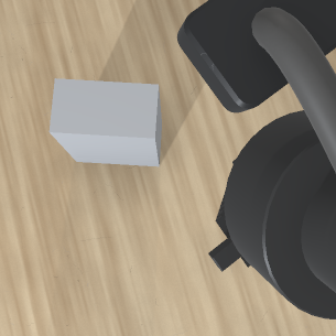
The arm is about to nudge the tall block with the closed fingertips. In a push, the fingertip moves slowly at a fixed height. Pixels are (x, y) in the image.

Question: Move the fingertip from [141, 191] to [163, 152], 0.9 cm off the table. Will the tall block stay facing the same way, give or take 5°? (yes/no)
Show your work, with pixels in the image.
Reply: In the image, it goes mostly up.
The center of mass is at [112, 127]. Projected to the push's height, it's at [118, 140].
The push's line passes right of the center of mass.
Pushing up, right of the center of mass, turns it counterclockwise.
Answer: no
